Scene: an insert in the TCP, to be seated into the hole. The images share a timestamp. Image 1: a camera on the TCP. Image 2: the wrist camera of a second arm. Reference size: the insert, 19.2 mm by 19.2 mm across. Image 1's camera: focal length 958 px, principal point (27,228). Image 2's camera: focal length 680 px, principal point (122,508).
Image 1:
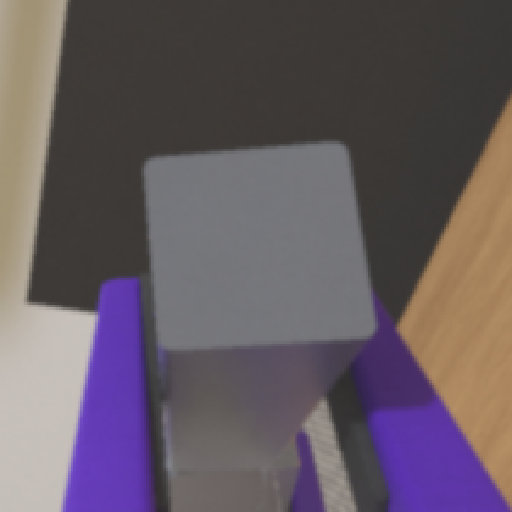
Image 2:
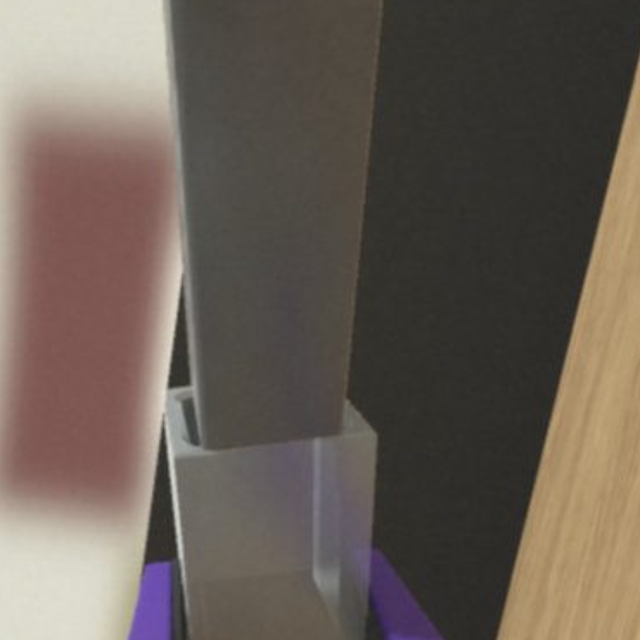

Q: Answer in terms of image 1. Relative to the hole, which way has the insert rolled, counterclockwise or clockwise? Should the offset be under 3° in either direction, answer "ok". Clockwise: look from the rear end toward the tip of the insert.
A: ok
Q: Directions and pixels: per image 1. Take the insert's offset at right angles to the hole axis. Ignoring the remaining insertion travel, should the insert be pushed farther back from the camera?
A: Yes.
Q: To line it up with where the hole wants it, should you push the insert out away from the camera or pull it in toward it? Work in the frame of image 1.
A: Push out
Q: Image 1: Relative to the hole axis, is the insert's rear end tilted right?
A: Yes
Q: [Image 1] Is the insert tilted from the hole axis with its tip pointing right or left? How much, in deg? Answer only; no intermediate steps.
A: 2° left
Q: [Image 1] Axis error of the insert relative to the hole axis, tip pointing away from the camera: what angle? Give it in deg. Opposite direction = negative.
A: 11
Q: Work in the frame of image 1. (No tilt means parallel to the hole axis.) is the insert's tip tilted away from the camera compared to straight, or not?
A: yes
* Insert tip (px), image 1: (215,416)
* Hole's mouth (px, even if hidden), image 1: (212,400)
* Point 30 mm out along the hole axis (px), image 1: (214,330)
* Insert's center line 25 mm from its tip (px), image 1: (221,390)
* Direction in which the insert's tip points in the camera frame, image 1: [0.14, 0.35, 0.92]
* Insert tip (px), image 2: (261,404)
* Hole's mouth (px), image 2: (256,407)
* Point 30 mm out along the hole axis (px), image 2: (248,194)
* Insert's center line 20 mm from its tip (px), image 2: (261,270)
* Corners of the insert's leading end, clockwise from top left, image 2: (190,379), (313,365), (344,434), (201,450)
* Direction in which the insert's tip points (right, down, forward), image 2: [0.13, 0.76, 0.64]
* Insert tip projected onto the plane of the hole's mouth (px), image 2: (261,417)
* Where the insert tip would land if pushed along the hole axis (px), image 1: (215,420)
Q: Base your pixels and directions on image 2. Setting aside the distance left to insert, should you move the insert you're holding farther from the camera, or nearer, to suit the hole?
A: Farther
